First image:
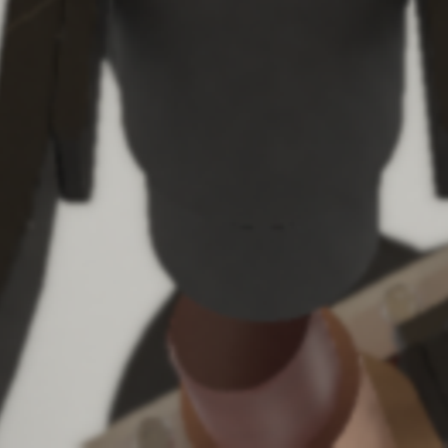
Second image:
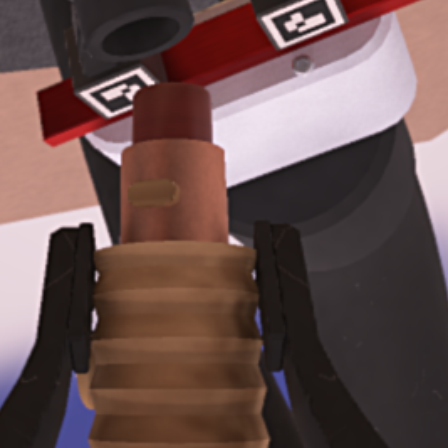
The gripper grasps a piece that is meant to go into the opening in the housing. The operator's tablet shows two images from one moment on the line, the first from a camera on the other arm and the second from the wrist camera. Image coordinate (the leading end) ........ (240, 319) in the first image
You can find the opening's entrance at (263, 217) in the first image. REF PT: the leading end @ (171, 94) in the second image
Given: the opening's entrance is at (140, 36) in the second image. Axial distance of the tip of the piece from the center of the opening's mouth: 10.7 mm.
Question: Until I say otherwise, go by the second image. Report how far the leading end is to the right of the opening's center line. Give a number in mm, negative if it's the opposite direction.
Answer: 2.0
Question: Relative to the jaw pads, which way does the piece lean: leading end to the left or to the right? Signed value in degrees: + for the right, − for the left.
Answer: 0
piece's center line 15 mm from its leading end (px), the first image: (287, 423)
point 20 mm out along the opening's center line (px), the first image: (265, 387)
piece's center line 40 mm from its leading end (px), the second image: (177, 384)
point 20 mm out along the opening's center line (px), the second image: (175, 155)
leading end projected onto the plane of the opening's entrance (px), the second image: (153, 33)
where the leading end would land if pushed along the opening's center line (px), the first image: (238, 225)
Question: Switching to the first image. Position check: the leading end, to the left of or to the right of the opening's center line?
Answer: left
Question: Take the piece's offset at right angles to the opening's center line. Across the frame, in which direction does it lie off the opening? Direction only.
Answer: left
